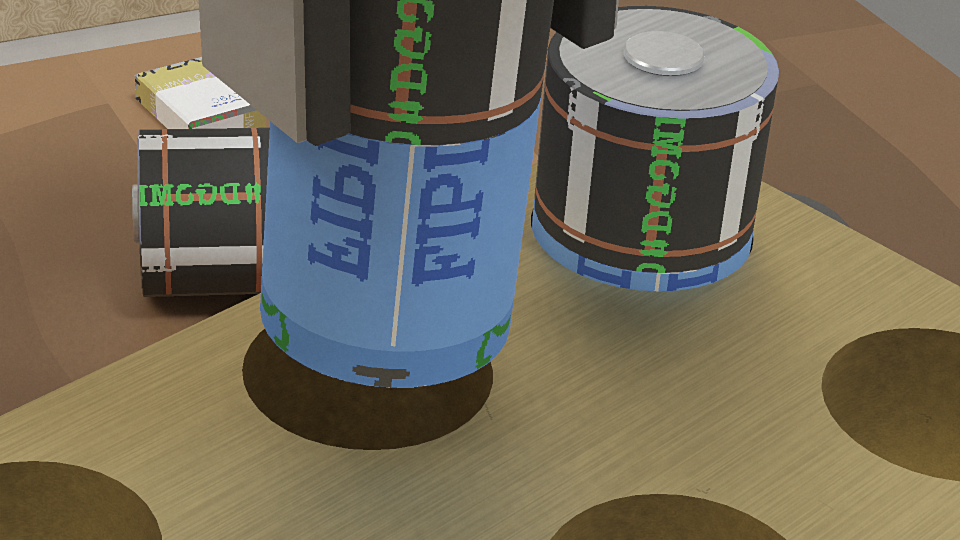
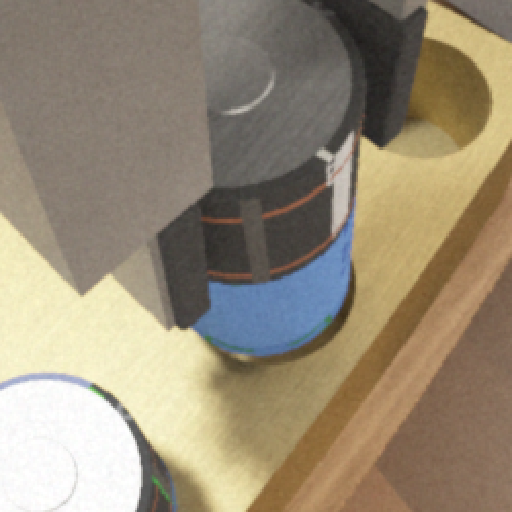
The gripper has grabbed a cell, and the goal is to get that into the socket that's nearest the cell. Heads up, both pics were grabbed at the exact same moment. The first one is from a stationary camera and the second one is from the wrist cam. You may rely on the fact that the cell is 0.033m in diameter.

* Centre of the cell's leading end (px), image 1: (385, 316)
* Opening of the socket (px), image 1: (368, 370)
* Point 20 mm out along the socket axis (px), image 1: (372, 245)
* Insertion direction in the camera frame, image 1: [-0.06, 0.82, 0.56]
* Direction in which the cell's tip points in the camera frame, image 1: [-0.11, 0.84, 0.53]
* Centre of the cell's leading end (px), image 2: (258, 270)
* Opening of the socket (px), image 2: (269, 281)
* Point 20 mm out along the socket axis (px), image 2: (267, 234)
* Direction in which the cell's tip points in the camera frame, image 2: [0.07, 0.49, 0.87]
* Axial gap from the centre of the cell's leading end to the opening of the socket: 8.3 mm
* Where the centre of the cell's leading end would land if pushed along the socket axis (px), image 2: (259, 288)
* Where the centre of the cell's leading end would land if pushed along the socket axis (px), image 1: (383, 366)
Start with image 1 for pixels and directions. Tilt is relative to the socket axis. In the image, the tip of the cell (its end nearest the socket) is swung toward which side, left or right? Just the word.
left
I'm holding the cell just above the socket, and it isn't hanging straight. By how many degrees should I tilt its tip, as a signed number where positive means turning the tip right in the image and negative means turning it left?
2.5°
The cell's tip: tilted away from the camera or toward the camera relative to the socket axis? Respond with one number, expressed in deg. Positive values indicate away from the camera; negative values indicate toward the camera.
-2.1
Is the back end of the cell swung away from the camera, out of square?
Yes
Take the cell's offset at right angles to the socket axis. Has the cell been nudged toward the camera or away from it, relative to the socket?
Away from it
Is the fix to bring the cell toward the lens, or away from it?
Toward the lens, 1.0 mm.
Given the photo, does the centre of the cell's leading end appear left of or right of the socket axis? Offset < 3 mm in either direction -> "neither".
neither
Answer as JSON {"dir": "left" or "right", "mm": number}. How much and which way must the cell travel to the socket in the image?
{"dir": "left", "mm": 2.0}
